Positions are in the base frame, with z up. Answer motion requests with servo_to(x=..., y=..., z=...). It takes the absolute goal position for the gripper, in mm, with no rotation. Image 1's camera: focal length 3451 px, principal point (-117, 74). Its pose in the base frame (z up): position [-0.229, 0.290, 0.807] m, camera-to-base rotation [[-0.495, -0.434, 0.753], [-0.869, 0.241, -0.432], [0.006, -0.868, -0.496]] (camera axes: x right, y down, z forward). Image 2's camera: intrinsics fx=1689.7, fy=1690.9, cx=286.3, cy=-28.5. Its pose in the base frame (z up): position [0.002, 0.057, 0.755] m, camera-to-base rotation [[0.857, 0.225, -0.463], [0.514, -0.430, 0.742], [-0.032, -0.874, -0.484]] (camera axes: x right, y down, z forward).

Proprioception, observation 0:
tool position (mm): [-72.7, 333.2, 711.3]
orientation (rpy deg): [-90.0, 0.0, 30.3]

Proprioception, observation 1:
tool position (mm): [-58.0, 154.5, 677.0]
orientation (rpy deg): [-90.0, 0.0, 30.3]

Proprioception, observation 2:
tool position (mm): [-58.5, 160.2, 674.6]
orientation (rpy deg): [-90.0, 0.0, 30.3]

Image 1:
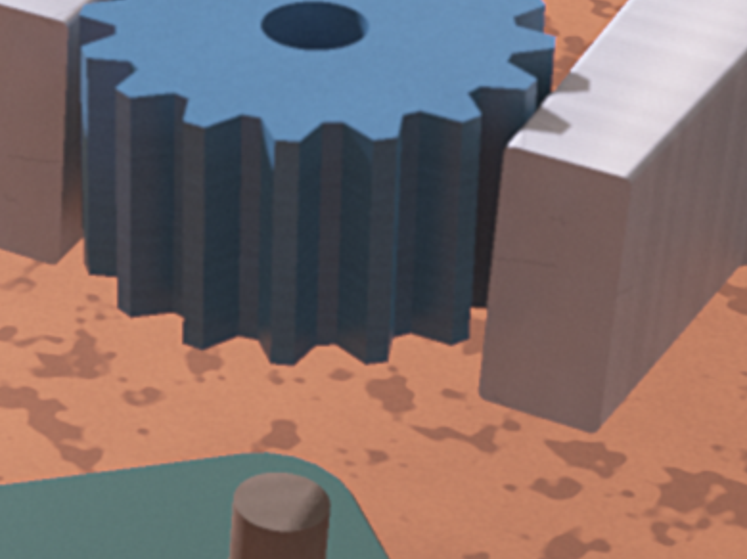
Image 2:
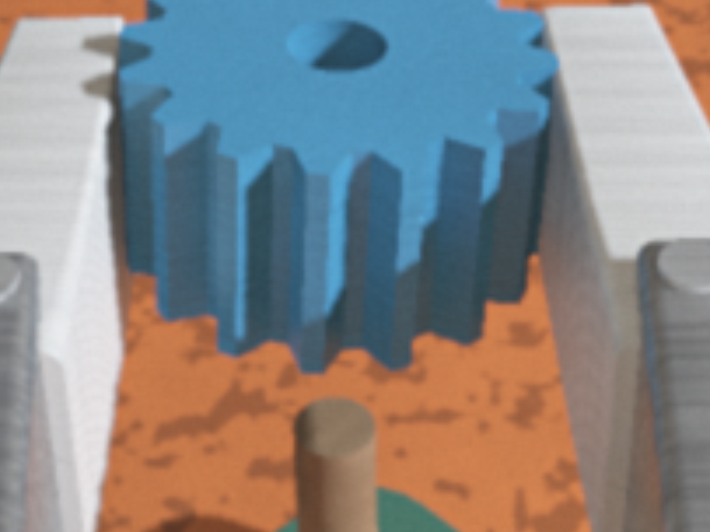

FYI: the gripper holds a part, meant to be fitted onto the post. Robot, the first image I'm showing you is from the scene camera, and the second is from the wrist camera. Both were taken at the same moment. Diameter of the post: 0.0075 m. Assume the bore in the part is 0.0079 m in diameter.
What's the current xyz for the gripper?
[-58.5, 160.2, 674.6]
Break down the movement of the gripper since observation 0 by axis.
[14.2, -173.0, -36.7]
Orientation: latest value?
[-90.0, 0.0, 30.3]
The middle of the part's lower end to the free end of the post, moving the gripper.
servo_to(x=-59.3, y=161.5, z=651.6)
